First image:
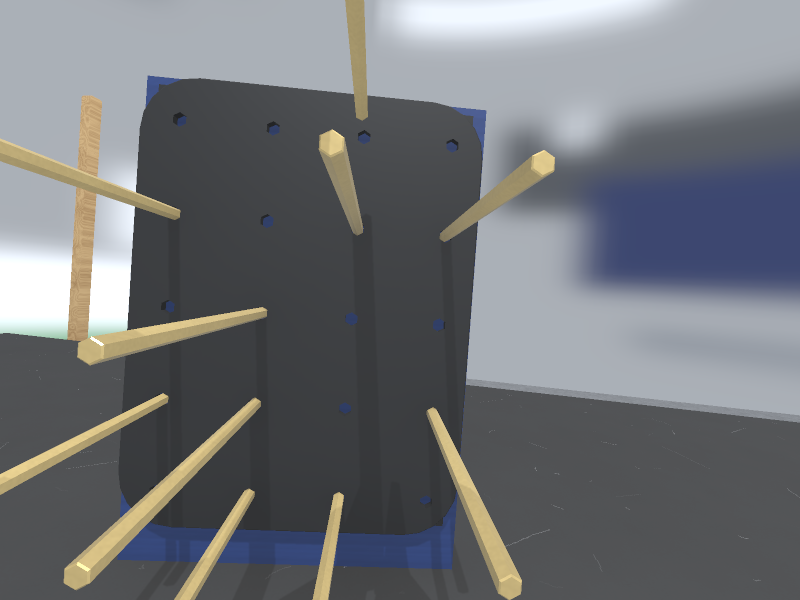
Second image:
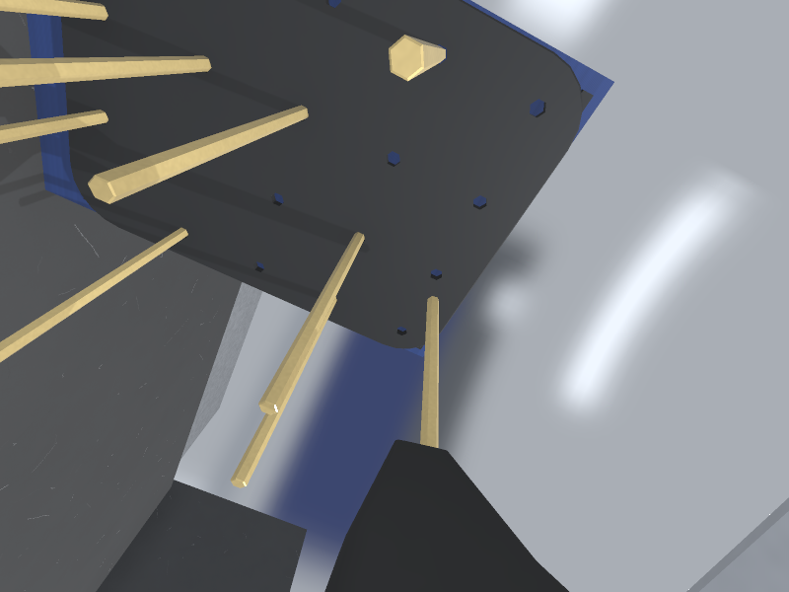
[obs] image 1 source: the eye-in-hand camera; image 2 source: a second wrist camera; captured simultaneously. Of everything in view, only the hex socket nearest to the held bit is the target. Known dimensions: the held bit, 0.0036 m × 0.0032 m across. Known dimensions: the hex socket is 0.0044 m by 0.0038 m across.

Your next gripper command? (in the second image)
Swing the held bit's back end 2.3° to the left, pivoting on its tip. Turn it 9.2° clockwise, as seen from its back end. Then push it straight in.
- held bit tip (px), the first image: (361, 114)
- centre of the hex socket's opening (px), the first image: (364, 137)
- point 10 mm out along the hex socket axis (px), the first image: (363, 123)
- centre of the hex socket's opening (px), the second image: (436, 274)
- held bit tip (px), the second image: (433, 300)
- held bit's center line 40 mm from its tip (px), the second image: (430, 407)
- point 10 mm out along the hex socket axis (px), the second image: (434, 290)
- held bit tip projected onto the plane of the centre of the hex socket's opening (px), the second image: (435, 274)
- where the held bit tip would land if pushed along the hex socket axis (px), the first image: (363, 137)
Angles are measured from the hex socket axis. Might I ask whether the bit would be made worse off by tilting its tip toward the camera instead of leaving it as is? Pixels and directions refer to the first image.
Yes
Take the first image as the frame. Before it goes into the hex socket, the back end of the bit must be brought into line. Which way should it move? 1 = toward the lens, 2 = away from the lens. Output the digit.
1
